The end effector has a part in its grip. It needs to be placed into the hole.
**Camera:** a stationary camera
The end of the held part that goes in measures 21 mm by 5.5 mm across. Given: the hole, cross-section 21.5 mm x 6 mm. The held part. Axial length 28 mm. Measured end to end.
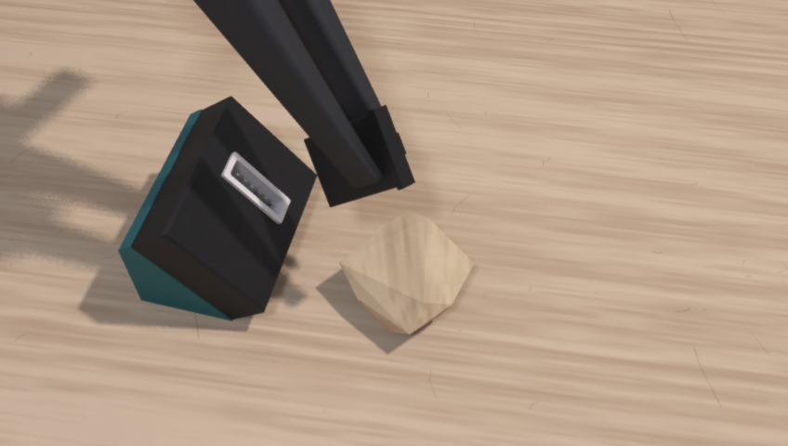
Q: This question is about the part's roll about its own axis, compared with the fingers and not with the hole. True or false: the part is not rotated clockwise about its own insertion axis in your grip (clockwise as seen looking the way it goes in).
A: False
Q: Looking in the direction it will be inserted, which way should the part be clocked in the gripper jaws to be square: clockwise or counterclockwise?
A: Counterclockwise
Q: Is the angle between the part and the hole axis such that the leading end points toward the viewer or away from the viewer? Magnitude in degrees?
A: Away, 0.9 degrees
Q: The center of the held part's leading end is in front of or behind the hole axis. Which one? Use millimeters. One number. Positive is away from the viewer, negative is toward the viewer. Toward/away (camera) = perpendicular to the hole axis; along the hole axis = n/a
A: 0.8
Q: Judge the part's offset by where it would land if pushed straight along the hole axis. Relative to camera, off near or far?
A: Far
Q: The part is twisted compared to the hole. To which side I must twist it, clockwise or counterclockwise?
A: Counterclockwise
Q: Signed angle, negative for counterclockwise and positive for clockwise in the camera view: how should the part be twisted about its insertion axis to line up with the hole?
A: -35.0°
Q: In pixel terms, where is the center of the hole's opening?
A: (258, 188)
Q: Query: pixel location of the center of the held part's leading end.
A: (322, 171)
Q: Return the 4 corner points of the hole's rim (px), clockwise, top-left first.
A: (236, 159), (285, 201), (279, 216), (229, 174)
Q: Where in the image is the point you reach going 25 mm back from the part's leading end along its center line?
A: (386, 149)
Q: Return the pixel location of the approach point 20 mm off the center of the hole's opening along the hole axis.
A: (303, 171)
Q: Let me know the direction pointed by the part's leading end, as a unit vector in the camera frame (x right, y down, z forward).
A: [-0.75, 0.20, 0.63]
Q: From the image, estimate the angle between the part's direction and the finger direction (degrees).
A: 90.4 degrees
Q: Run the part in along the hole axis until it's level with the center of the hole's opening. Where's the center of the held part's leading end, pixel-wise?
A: (262, 193)
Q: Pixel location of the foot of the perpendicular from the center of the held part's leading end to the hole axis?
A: (318, 166)
